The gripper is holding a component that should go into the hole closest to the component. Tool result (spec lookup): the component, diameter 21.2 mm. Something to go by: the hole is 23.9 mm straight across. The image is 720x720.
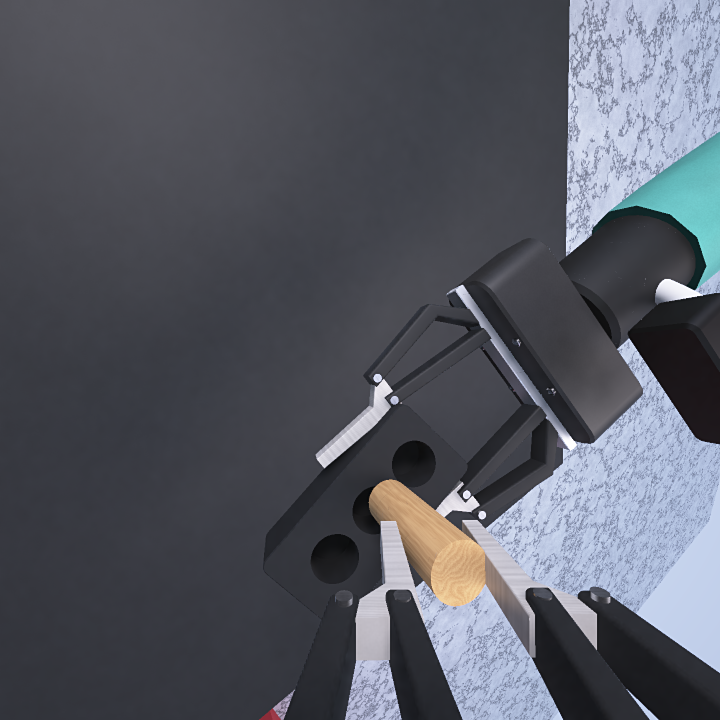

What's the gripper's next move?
Tilt the component's tail end 4 degrees left, pivoting on its leading end. Shift the component 5.9 mm left and 5.3 mm toward the bottom of the picture. Then slide it straight in.
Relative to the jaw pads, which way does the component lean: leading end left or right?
Left
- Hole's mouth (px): (375, 510)
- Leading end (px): (389, 501)
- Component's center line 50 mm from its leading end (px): (439, 551)
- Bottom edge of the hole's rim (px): (375, 534)
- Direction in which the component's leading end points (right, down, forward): [-0.27, 0.01, 0.96]
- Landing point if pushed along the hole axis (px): (386, 498)
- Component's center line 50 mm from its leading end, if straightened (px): (429, 549)
